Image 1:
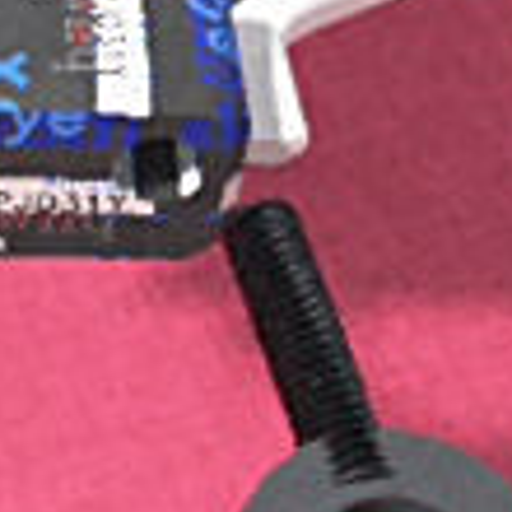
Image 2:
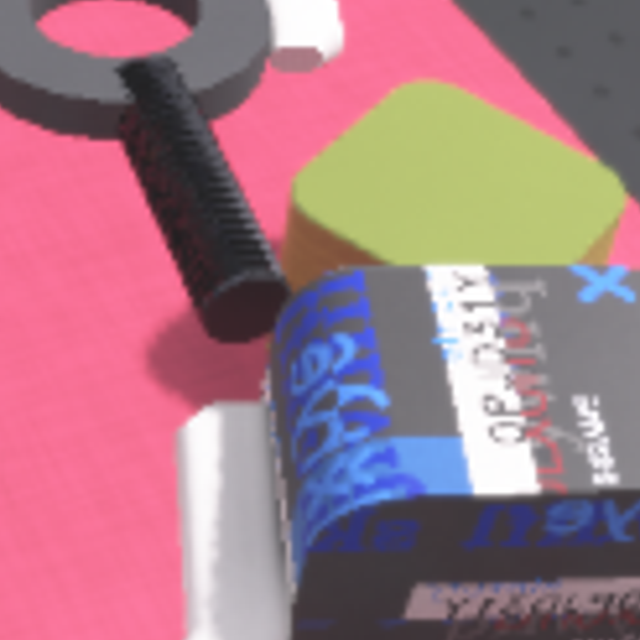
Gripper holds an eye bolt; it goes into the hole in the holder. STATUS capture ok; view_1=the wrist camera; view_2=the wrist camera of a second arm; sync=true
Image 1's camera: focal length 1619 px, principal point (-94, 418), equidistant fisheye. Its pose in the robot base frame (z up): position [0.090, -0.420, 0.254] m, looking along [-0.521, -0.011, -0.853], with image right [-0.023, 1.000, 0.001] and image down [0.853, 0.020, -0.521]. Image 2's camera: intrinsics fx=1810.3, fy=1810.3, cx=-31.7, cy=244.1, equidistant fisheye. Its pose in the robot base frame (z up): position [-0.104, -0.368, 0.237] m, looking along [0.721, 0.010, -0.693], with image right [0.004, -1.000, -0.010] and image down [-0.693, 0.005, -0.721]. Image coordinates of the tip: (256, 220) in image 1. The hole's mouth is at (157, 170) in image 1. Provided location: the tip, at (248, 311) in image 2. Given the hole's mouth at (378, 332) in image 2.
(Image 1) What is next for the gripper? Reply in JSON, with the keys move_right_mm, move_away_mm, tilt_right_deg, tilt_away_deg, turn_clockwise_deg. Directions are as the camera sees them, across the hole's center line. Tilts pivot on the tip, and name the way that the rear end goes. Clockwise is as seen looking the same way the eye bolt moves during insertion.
{"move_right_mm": -8.8, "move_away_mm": -4.3, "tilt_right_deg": -11, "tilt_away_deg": -7, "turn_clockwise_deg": 0}
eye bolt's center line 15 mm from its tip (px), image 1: (306, 351)
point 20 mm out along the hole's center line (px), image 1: (174, 337)
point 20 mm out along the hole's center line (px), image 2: (342, 152)
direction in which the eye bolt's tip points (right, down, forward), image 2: [0.21, 0.66, -0.72]
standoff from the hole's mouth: 4.1 mm
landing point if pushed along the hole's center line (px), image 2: (253, 351)
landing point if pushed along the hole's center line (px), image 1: (252, 188)
